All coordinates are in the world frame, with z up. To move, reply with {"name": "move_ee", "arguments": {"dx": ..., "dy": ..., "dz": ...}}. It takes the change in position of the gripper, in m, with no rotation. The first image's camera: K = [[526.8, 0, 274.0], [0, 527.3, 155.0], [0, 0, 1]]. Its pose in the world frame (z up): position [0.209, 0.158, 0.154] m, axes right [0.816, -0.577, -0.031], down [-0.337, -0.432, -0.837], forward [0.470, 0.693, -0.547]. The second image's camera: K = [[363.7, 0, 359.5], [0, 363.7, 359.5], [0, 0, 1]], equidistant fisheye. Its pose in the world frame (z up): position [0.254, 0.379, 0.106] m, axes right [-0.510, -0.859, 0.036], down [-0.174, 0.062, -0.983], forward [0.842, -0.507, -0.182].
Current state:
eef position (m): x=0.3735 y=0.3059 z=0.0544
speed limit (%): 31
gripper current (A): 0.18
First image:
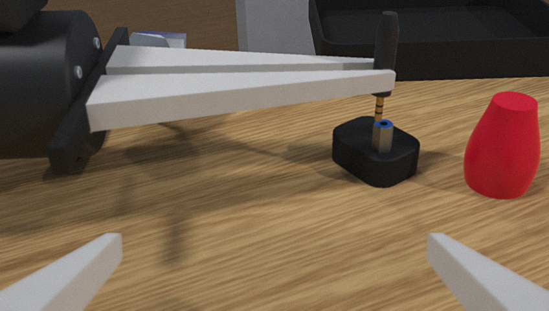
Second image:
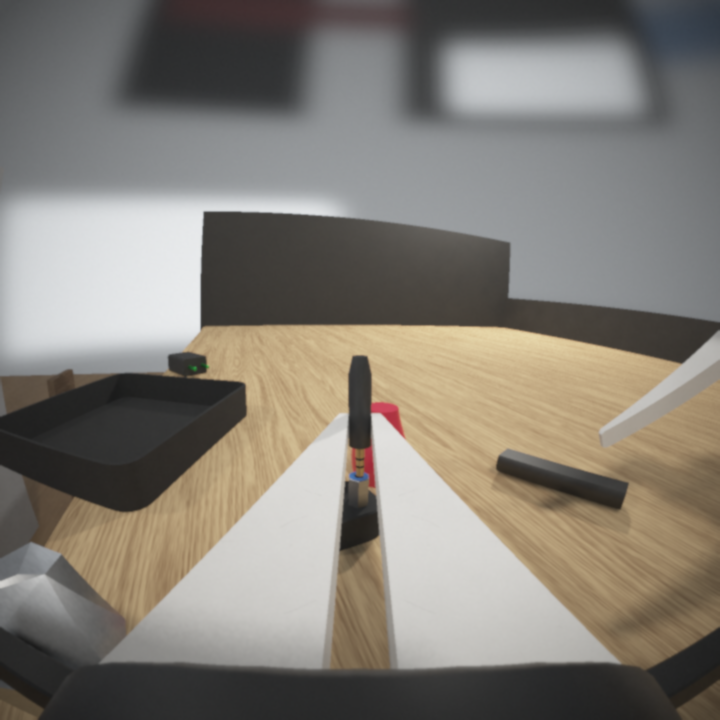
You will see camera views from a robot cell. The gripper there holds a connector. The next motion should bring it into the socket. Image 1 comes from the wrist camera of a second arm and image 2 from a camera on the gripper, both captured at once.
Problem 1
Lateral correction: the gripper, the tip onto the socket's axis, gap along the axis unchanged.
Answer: {"name": "move_ee", "arguments": {"dx": 0.0028, "dy": -0.0012, "dz": 0.0000}}
